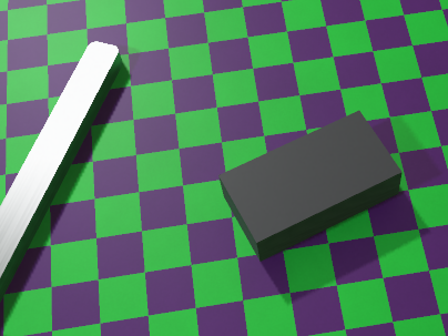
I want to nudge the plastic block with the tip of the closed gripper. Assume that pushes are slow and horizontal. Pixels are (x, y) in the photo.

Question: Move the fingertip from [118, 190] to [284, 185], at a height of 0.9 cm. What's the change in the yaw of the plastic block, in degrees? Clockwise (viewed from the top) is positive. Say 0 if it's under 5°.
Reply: 0
